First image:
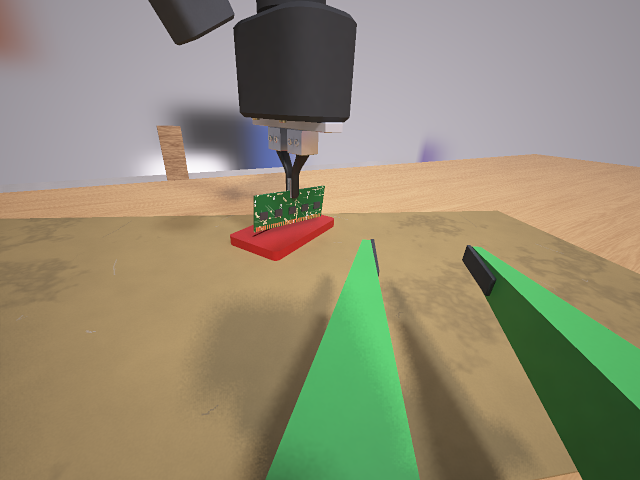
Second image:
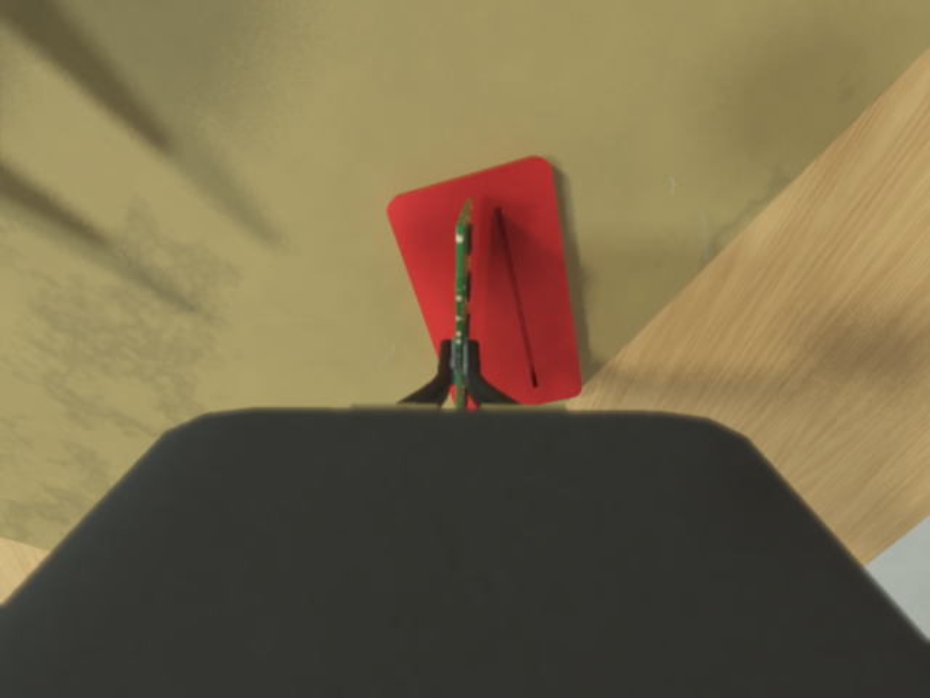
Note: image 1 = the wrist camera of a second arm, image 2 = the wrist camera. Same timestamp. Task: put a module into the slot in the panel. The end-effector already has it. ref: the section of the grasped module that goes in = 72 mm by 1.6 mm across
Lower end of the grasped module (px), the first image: (290, 223)
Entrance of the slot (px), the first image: (280, 223)
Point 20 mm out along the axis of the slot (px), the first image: (280, 203)
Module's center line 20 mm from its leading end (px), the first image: (291, 202)
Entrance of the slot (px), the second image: (519, 308)
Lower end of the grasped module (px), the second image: (467, 309)
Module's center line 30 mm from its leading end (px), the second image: (458, 356)
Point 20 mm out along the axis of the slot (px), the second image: (526, 334)
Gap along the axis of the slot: 7 mm
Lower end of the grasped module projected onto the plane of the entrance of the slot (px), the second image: (467, 301)
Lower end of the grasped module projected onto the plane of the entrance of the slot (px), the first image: (290, 230)
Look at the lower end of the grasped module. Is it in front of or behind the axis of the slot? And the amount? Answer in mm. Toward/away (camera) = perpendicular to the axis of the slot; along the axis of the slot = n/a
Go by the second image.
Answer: In front, 6 mm
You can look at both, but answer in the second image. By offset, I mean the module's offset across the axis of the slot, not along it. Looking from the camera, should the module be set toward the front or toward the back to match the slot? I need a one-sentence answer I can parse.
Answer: It should be set toward the back.
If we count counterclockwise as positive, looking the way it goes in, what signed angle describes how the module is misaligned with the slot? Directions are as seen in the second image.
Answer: -16°
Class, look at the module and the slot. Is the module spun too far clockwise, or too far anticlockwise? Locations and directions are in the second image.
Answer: clockwise
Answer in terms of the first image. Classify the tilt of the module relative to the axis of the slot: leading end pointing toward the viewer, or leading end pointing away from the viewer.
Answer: Away
